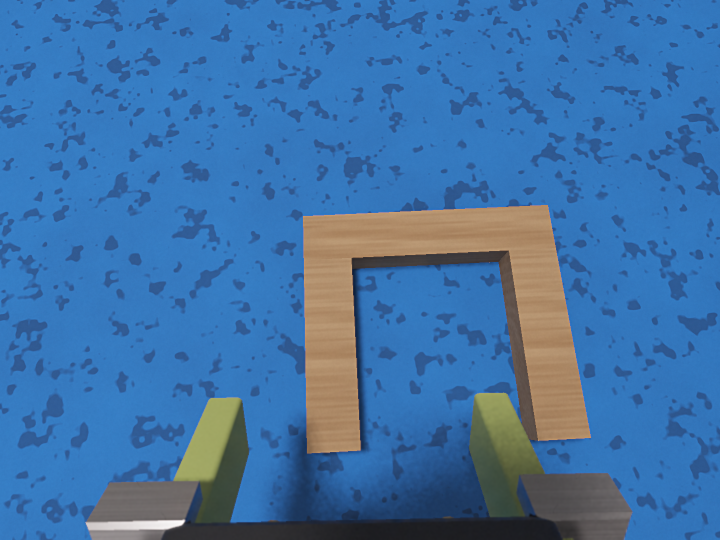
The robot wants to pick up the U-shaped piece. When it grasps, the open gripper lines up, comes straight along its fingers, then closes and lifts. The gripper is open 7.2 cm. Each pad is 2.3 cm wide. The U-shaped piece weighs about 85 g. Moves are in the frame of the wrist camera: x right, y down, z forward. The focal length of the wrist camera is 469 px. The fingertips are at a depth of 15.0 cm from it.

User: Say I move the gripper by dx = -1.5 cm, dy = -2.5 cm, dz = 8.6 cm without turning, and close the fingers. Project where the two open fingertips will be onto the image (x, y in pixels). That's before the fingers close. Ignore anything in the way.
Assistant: [257, 319] and [401, 316]

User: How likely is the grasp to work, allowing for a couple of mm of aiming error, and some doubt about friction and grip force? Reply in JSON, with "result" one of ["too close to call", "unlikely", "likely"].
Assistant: {"result": "likely"}
